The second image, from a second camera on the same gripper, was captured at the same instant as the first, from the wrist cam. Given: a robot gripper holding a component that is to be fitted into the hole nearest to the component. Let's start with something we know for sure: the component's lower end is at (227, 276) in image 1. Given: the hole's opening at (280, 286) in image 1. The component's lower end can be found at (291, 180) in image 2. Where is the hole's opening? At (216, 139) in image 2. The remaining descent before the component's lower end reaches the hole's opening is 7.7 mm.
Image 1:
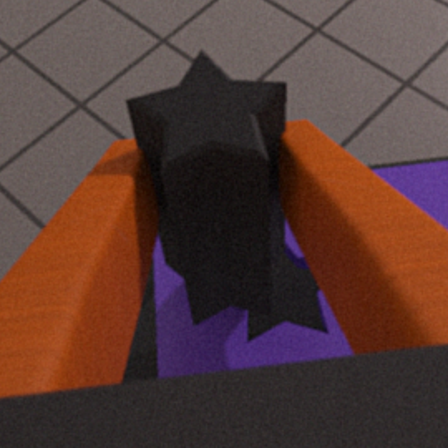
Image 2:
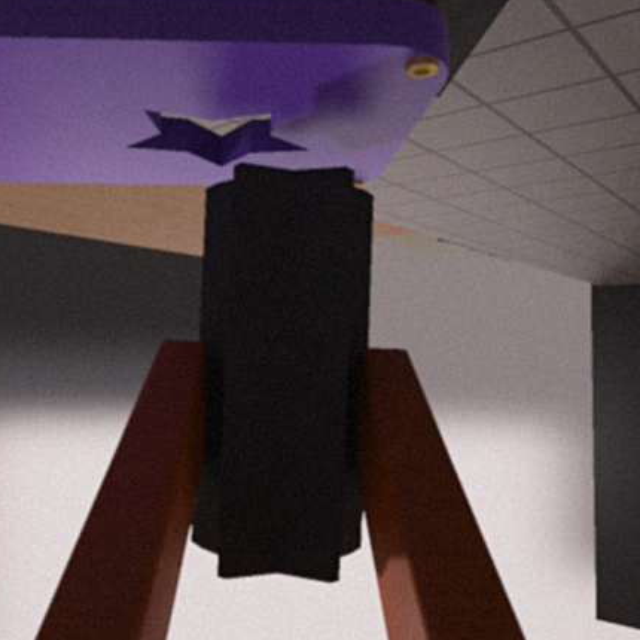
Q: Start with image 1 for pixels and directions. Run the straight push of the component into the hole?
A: No. Shift the component 15 mm to the right and 2 mm nearer to the camera. Then guide it straight in.
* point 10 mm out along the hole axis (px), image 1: (279, 271)
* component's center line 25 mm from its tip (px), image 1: (222, 232)
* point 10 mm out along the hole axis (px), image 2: (216, 188)
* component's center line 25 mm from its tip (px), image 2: (286, 303)
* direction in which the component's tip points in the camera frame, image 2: [0.04, -1.00, 0.03]
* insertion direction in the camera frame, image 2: [0.01, -1.00, 0.05]
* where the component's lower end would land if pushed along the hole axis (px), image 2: (291, 143)
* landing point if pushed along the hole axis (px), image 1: (229, 287)

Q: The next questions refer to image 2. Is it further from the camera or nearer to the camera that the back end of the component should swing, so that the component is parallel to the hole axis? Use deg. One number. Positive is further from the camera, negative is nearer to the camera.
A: -1
